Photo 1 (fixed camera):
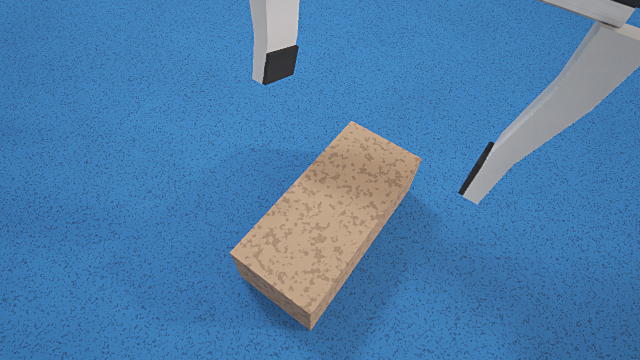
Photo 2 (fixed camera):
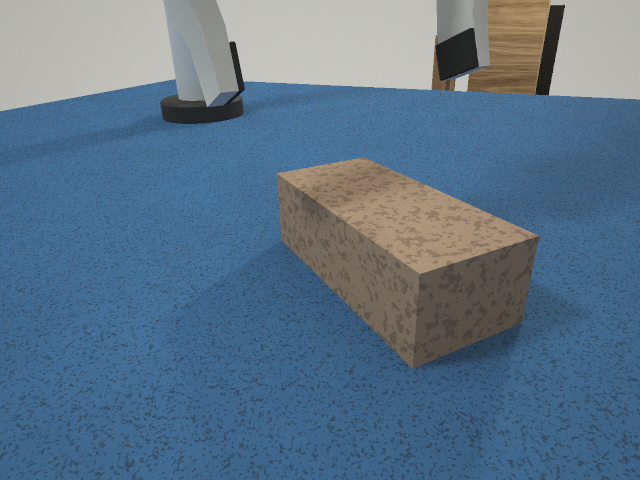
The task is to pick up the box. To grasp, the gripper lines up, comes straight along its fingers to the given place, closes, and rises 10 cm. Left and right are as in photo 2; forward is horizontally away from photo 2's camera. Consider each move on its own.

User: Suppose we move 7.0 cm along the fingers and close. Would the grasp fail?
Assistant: No.

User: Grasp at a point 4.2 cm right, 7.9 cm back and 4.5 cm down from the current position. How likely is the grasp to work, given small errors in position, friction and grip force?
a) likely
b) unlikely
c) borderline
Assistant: b

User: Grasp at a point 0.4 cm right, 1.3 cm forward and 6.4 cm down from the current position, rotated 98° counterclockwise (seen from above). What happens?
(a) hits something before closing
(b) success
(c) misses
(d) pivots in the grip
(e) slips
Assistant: a

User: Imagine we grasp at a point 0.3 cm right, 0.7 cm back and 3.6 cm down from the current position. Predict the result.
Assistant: The fingers miss it, and close on air.

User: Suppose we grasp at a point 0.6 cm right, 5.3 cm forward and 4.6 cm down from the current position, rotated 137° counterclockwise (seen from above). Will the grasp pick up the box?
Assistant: No

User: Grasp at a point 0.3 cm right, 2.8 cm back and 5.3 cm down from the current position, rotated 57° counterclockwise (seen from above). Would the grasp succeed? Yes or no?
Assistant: No

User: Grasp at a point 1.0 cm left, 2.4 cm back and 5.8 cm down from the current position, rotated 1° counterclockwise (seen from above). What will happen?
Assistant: It's held firmly, and lifts cleanly.

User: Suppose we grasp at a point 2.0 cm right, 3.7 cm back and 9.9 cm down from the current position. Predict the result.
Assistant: A finger hits the table on the way in.
